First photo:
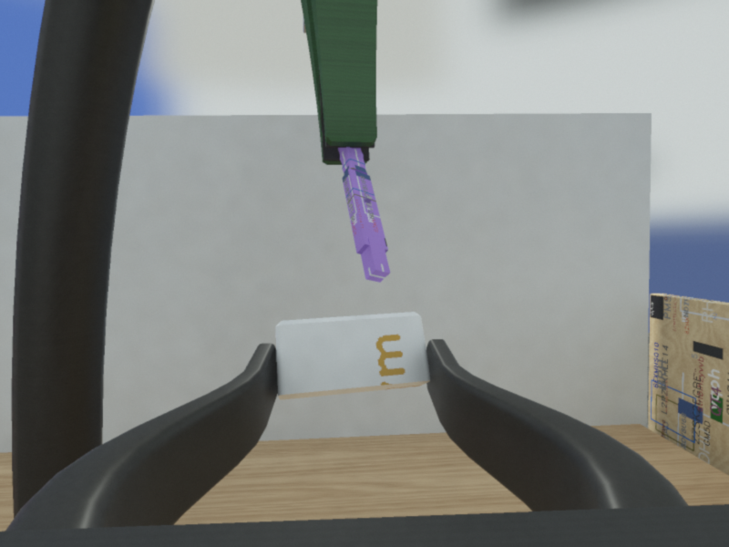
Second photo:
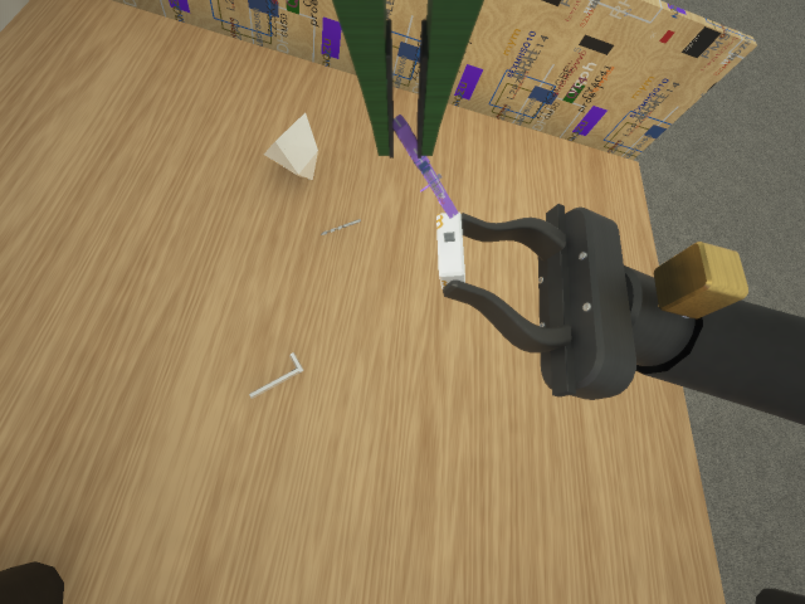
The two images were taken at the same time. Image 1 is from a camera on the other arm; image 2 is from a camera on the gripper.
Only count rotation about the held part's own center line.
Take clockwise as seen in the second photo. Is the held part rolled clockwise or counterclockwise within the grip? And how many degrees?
counterclockwise, 26°

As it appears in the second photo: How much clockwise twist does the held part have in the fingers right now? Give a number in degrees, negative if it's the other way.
-26

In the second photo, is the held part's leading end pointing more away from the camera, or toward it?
away

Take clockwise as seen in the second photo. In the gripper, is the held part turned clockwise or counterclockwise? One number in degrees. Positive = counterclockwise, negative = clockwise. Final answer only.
26
